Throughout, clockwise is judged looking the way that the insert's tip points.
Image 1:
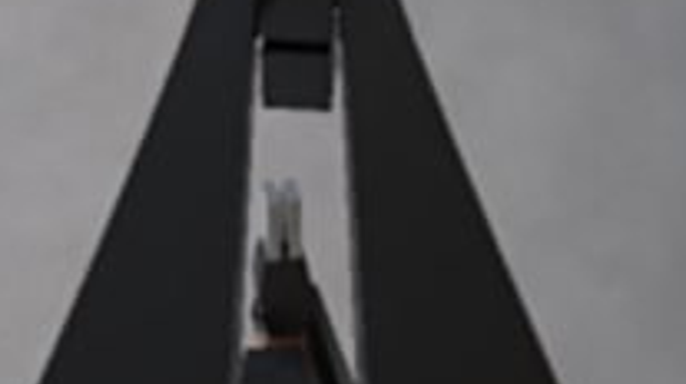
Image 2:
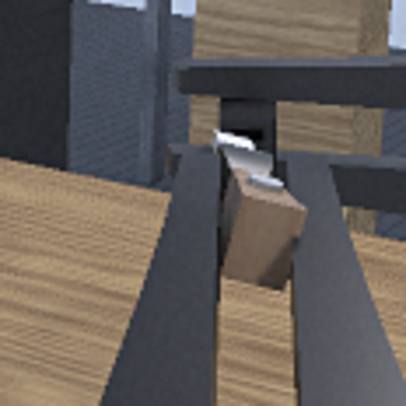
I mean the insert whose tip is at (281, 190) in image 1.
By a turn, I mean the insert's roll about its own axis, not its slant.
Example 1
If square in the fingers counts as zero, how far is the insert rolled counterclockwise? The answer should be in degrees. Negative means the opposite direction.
-16
